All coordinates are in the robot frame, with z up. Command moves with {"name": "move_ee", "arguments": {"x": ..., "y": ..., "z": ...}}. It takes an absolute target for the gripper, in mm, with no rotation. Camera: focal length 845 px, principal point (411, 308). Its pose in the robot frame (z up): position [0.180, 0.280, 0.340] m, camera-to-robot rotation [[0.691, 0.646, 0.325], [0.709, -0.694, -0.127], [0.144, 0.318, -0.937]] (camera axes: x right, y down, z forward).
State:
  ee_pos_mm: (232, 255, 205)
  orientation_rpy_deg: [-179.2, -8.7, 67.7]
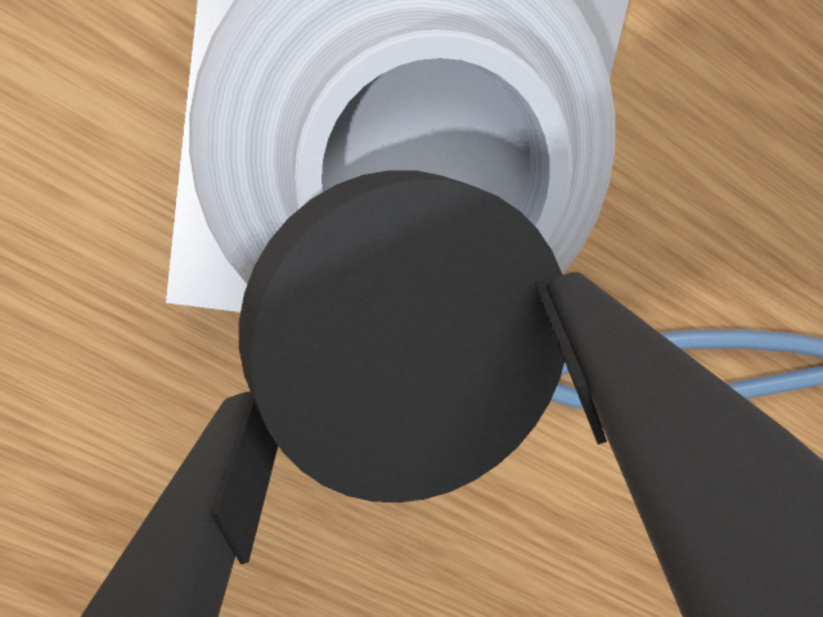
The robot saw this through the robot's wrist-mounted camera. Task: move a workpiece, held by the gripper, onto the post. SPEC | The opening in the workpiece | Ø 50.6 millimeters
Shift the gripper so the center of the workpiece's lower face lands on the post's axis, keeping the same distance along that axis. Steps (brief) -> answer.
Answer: Now at (232, 255, 205)
Move by (-12, 23, 0)
x: 232 - 12 = 220
y: 255 + 23 = 278
z: 205 + 0 = 205
So: {"name": "move_ee", "arguments": {"x": 220, "y": 278, "z": 205}}
